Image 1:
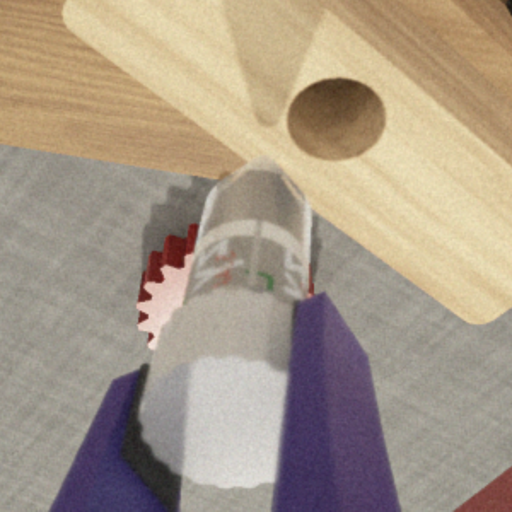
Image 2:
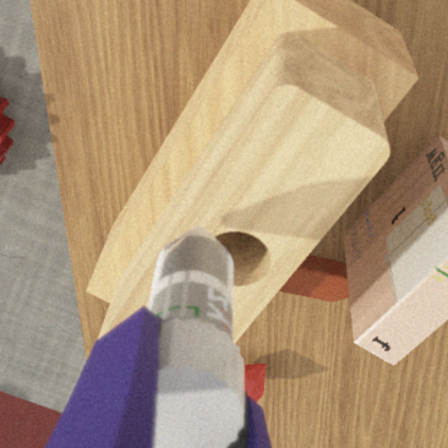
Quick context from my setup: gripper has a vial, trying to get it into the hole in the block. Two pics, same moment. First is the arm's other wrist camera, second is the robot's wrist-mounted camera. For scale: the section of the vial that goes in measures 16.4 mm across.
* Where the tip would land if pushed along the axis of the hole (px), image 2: (201, 222)
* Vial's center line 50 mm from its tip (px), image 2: (182, 385)
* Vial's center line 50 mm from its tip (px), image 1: (235, 381)
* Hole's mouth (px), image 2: (236, 259)
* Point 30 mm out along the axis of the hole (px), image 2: (225, 347)
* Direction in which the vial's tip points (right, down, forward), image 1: [0.02, -0.45, 0.89]
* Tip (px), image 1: (264, 165)
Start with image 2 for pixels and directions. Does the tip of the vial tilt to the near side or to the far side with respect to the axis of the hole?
Far side
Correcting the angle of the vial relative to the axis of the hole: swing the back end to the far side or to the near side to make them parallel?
Far side
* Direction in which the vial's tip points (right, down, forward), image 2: [0.00, -0.44, 0.90]
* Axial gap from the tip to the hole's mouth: 4.6 mm
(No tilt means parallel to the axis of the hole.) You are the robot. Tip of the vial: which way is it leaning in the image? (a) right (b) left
b
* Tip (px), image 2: (199, 233)
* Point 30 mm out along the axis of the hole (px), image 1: (348, 237)
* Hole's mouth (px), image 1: (336, 120)
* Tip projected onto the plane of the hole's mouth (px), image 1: (264, 149)
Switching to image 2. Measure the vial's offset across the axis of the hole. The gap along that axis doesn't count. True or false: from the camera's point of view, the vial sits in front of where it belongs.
True
